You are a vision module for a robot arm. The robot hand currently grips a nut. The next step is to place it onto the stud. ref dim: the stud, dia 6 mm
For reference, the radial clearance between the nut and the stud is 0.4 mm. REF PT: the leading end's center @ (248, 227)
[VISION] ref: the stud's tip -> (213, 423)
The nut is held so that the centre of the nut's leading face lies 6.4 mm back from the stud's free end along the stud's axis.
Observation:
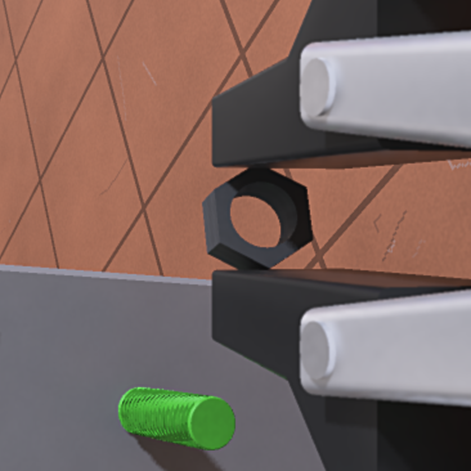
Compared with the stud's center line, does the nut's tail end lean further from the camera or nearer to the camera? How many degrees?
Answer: nearer, 14°
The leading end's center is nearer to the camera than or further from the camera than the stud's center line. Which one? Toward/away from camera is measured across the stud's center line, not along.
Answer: further
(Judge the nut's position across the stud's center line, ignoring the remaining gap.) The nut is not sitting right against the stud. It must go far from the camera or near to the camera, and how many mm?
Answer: Near to the camera, by 0.8 mm.
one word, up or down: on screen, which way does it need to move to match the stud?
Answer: down
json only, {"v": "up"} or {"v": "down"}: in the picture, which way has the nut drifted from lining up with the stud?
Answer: {"v": "up"}
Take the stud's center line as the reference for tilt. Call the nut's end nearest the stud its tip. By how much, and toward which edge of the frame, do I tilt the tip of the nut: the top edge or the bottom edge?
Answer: 10° toward the top edge
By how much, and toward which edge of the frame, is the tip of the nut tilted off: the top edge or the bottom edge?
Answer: 10° toward the bottom edge
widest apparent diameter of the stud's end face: 54 px
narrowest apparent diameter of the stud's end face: 47 px
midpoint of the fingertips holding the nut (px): (280, 218)
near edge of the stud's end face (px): (189, 424)
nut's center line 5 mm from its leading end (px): (263, 214)
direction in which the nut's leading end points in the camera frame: [-0.07, 0.26, 0.96]
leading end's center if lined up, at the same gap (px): (244, 428)
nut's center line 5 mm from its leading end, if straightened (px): (275, 223)
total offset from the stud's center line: 20.9 mm
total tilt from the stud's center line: 17°
